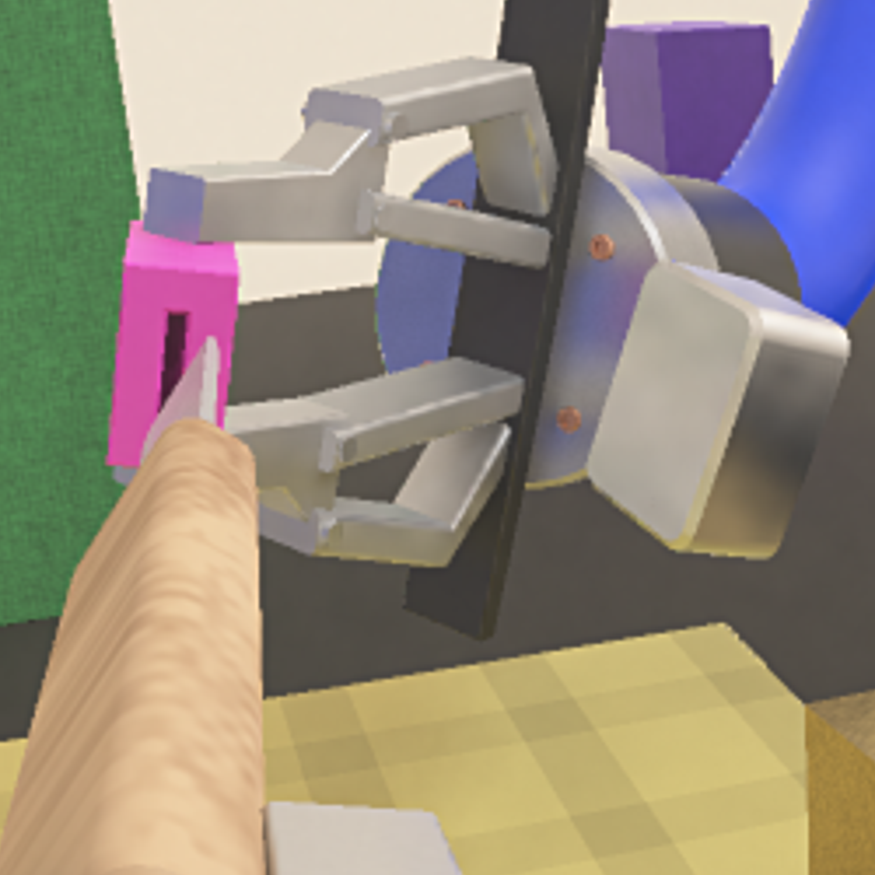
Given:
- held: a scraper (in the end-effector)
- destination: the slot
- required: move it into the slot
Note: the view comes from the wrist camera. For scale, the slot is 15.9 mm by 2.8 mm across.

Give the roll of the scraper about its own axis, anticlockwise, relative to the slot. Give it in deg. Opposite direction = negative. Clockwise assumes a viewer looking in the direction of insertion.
-26
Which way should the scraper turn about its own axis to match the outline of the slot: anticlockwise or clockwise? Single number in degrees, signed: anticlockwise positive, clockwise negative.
26
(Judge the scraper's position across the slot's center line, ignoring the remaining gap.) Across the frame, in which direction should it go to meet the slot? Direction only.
left
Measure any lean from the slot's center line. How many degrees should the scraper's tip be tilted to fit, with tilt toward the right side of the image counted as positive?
-2°
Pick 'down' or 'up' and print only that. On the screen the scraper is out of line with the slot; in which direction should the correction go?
down
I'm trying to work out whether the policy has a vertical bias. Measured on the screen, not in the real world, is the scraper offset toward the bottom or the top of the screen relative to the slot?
Top
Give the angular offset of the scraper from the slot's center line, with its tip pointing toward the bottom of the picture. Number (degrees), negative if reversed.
0
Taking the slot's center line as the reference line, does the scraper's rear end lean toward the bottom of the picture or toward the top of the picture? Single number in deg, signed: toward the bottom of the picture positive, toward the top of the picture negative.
0
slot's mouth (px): [172, 370]
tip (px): [183, 382]
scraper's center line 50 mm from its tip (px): [165, 506]
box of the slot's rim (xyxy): [156, 313, 188, 427]
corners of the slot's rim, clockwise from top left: [167, 313], [188, 314], [177, 427], [156, 425]
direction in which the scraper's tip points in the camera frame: [0.04, -0.42, 0.90]
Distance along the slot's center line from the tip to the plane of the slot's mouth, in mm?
Can't tell exactly when looking along the axis: roughly 0 to 17 mm. A look from the side would help.
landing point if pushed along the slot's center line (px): [183, 363]
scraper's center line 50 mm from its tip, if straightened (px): [186, 509]
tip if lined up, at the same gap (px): [172, 389]
